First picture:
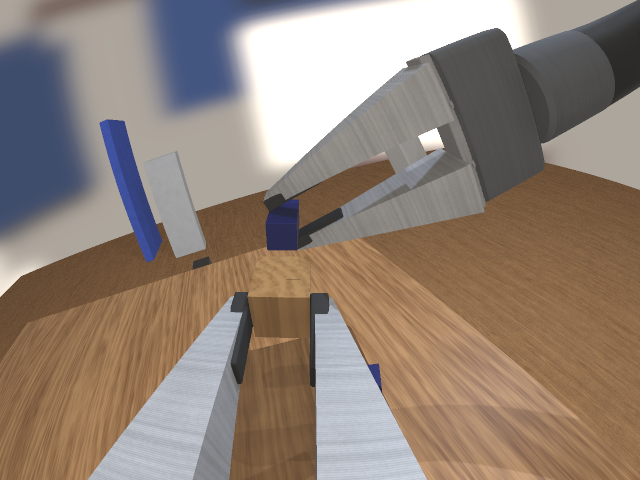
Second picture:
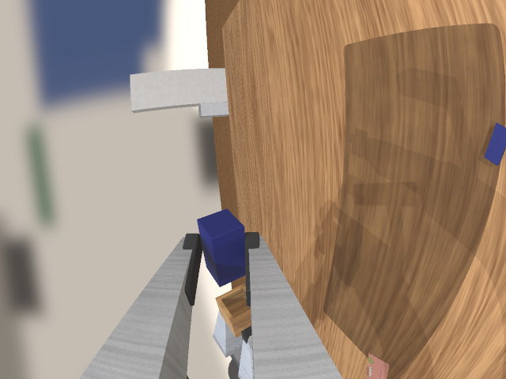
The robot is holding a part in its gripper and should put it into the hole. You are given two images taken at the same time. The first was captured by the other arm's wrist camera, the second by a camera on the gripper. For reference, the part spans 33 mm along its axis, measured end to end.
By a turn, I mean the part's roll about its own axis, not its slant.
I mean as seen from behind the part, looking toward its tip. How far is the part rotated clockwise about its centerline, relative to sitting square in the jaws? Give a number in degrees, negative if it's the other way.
-31
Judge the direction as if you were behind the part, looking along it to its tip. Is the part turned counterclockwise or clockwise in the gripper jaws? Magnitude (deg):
Counterclockwise, 31 degrees
